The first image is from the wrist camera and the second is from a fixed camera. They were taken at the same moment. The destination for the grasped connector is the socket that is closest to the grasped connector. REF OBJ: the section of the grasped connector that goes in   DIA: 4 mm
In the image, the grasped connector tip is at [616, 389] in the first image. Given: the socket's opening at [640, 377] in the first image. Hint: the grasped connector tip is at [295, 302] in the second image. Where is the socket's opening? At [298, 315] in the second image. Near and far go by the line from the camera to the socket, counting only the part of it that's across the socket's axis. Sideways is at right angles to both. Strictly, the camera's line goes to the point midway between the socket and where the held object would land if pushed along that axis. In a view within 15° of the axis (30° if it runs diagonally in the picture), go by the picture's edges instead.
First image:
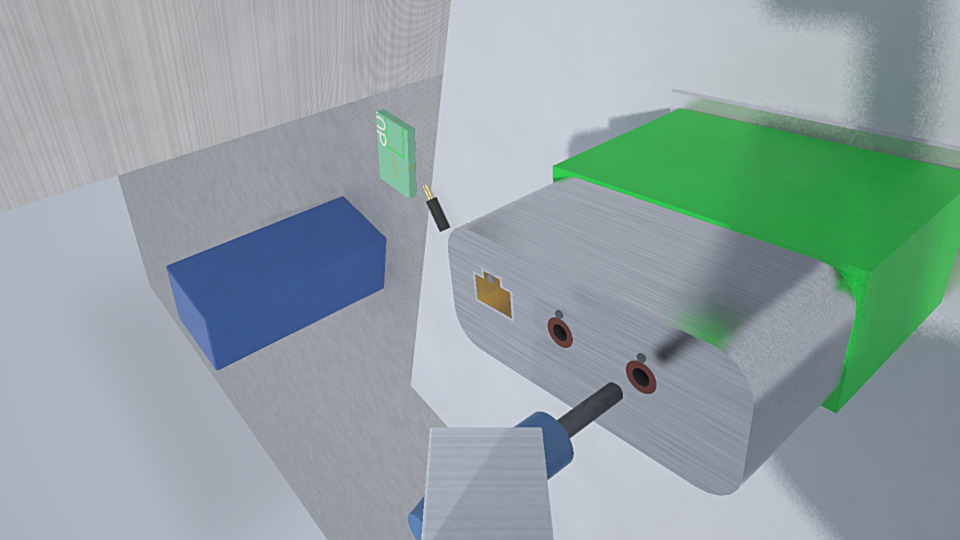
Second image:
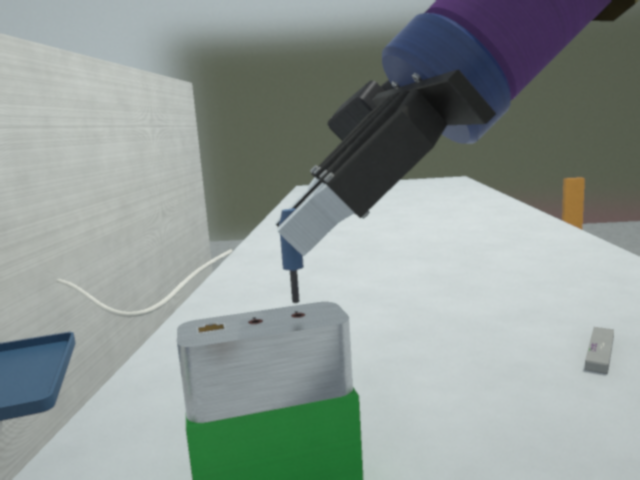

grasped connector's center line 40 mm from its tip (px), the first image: [455, 508]
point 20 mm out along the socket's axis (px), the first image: [571, 430]
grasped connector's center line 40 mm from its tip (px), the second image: [289, 223]
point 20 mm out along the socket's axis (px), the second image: [295, 277]
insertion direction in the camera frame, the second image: [0.06, 0.98, 0.21]
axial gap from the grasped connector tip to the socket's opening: 6.6 mm
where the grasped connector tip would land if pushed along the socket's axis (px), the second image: [296, 315]
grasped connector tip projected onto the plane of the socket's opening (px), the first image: [638, 373]

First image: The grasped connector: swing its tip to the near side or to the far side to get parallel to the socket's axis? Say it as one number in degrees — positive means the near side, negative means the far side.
+1

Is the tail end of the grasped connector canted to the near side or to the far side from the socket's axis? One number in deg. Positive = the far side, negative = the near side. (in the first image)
-1

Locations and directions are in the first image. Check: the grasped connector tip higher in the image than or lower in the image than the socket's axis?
higher

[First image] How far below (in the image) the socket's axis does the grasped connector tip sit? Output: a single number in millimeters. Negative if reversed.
-0.8

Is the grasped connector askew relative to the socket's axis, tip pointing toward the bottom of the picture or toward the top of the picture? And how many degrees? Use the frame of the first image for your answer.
down, 1°

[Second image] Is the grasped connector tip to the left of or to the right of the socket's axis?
left

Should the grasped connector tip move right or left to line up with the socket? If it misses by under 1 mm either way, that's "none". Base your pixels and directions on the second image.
none
